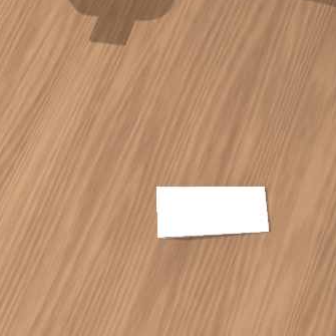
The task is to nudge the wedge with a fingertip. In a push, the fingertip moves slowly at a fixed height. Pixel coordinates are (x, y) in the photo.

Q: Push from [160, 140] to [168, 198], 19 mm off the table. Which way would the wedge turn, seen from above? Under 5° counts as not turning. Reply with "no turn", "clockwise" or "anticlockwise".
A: anticlockwise
